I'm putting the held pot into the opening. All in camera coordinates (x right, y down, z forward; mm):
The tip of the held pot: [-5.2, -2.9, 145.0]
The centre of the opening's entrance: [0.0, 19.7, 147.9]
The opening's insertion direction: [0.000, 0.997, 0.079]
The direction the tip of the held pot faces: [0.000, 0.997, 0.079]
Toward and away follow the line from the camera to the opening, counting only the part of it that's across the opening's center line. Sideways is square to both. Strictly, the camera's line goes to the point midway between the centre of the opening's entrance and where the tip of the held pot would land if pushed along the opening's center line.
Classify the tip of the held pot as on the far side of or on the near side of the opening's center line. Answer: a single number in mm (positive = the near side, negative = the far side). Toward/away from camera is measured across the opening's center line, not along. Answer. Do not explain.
+1.0

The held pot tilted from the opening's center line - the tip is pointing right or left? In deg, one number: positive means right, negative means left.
0.0

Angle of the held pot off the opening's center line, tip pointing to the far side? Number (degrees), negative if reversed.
0.0

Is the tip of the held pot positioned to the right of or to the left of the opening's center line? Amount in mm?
5.2 mm left
